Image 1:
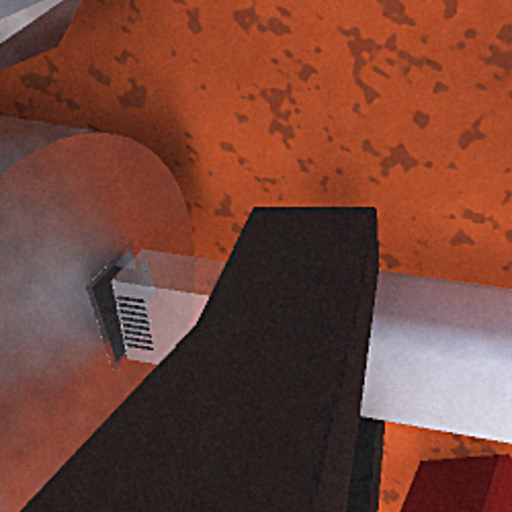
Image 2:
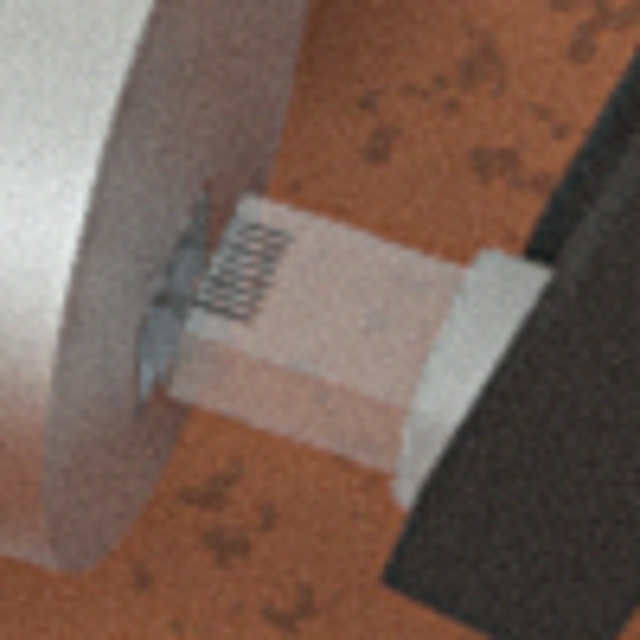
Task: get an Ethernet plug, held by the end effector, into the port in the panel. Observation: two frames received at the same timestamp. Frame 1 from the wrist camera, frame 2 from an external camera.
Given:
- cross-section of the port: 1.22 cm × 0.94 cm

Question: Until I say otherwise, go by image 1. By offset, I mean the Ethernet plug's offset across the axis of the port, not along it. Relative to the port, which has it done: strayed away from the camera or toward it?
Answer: toward
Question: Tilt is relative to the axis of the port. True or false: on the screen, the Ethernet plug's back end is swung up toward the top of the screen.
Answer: True
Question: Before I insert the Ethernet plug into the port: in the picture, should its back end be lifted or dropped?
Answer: Dropped
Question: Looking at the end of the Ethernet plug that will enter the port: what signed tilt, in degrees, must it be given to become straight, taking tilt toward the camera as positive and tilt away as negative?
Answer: -3.8°
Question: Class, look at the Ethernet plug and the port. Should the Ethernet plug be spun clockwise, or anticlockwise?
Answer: anticlockwise
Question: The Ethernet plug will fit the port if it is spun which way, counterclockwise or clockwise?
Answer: counterclockwise
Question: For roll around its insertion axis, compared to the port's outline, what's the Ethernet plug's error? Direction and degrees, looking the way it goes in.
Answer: Clockwise 5.4°
